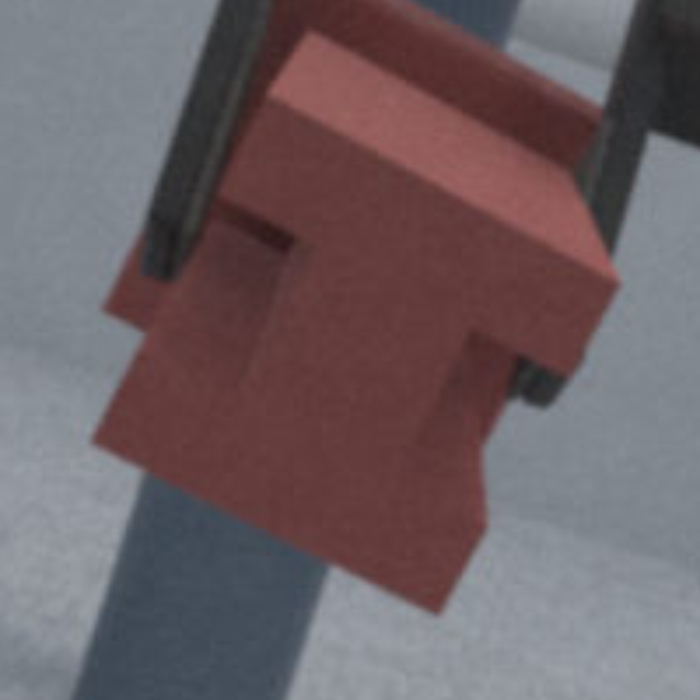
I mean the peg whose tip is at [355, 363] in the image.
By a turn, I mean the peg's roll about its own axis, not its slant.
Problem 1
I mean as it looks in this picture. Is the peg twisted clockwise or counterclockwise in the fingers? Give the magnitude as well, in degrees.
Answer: Clockwise, 9°
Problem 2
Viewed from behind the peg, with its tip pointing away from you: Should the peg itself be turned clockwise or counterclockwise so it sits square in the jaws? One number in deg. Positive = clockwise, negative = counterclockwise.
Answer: 9
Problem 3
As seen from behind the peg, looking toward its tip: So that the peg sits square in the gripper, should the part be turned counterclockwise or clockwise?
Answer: Clockwise
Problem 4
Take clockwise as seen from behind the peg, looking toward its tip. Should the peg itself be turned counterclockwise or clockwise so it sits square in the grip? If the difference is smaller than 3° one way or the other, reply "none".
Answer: Clockwise
